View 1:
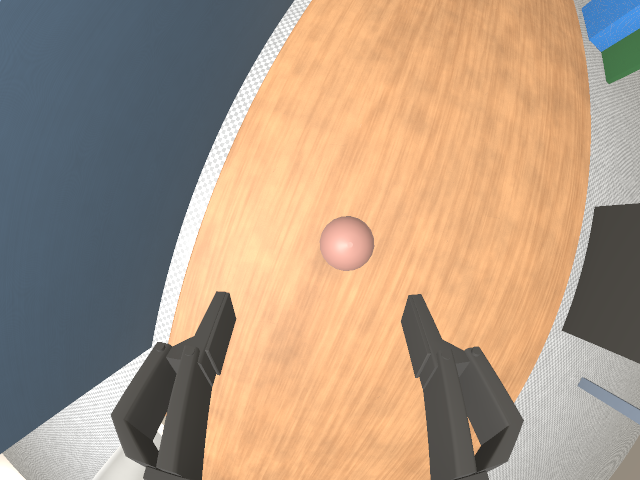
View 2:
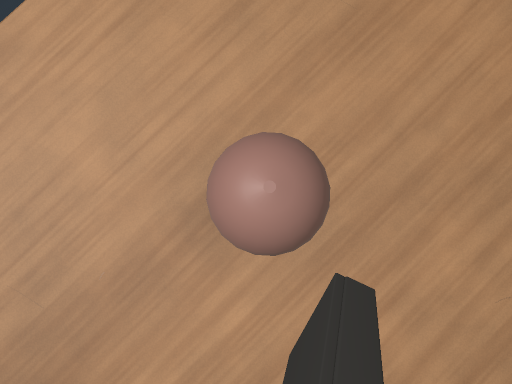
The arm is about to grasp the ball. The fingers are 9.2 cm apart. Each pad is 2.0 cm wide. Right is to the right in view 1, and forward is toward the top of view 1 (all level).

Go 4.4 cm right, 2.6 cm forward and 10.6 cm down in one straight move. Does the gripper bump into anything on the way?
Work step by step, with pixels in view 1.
Path of the gripper's tip: (318, 309) to (367, 248)
Height above the table: 15.3 cm to 4.7 cm
Nothing is in the way.
Answer: No.
